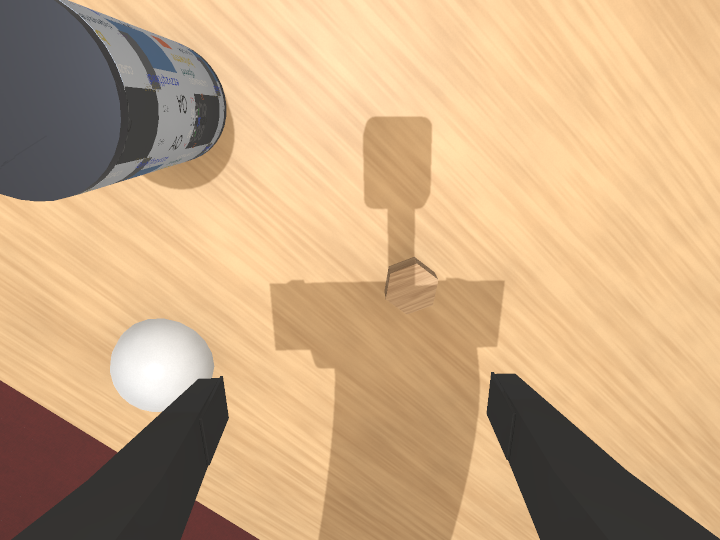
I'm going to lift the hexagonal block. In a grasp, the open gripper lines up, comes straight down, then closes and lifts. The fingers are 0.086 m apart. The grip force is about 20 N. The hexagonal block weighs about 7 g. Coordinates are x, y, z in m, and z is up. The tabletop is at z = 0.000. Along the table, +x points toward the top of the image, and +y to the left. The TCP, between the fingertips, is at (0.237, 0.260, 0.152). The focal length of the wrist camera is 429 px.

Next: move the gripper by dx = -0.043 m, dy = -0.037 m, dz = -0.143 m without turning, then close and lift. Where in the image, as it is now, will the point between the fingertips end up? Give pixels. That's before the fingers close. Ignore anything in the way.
(411, 316)

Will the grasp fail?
Yes.
